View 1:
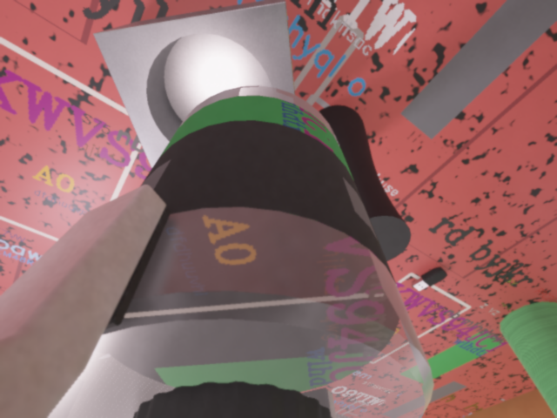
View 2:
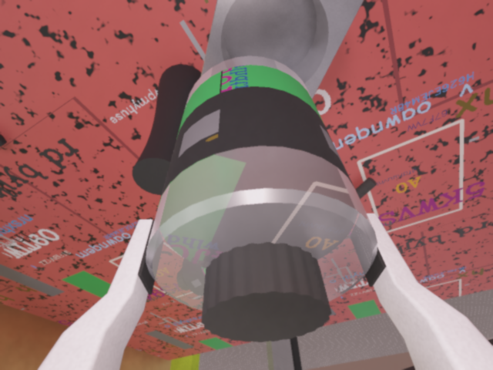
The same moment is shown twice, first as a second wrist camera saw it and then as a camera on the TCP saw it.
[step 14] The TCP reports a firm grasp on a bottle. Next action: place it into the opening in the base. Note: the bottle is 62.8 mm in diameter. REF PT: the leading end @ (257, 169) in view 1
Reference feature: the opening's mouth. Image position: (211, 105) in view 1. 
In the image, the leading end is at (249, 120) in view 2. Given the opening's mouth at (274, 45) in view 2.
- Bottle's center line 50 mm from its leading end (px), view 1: (249, 267)
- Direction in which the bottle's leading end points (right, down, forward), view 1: [-0.01, -0.60, 0.80]
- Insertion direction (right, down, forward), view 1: [-0.01, -0.60, 0.80]
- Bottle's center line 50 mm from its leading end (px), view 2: (254, 189)
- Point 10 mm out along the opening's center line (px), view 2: (276, 50)
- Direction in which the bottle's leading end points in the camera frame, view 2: [-0.04, -0.68, 0.73]
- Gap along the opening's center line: 54.0 mm
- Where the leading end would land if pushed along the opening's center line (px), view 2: (245, 78)
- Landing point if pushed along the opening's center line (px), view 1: (261, 119)

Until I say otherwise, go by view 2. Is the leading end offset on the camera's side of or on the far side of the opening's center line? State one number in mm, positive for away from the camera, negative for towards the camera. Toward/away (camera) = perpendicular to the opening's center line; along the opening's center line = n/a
14.9

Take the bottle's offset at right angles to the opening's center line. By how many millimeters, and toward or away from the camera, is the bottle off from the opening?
14.9 mm away from the camera.

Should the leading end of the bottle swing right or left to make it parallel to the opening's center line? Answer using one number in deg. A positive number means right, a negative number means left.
0
